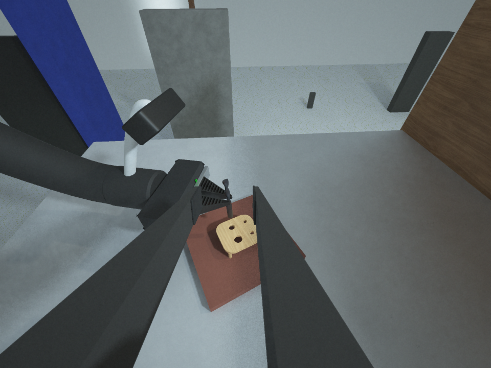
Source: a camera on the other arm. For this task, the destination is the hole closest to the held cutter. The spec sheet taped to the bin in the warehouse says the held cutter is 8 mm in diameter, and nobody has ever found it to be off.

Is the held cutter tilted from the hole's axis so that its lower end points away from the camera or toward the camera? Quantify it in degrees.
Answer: 1° toward
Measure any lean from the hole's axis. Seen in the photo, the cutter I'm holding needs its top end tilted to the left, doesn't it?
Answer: No
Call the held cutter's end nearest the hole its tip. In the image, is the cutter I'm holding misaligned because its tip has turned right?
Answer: Yes
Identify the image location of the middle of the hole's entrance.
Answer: (231, 227)
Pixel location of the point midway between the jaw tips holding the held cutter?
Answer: (231, 199)
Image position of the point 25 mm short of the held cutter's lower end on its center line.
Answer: (228, 205)
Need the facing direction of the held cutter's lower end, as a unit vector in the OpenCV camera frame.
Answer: [0.04, 0.73, 0.68]
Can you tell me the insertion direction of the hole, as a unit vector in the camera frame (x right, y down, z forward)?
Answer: [0.00, 0.72, 0.69]
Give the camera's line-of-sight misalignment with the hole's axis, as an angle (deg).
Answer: 34
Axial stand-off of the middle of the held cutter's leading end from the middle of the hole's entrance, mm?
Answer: Unclear at this size: roughly 16 to 49 mm. A closer look would help.
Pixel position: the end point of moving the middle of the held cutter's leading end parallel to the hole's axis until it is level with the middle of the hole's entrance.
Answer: (231, 226)
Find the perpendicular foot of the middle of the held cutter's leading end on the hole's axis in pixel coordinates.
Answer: (230, 216)
